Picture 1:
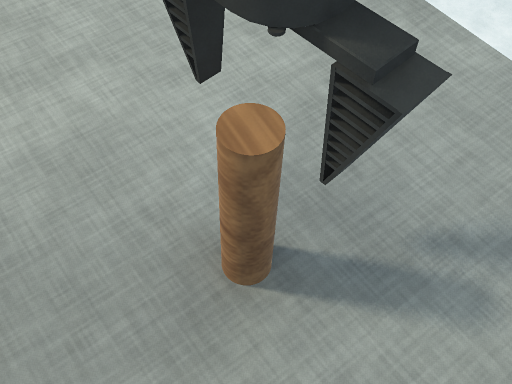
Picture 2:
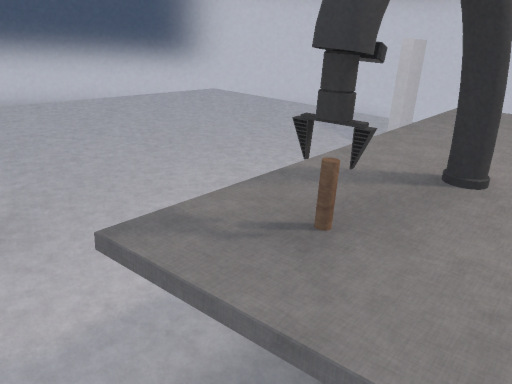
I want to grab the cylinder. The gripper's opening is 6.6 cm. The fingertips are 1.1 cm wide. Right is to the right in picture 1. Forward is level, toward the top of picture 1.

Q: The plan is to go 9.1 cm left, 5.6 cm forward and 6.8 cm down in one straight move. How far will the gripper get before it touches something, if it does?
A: About 2.5 cm
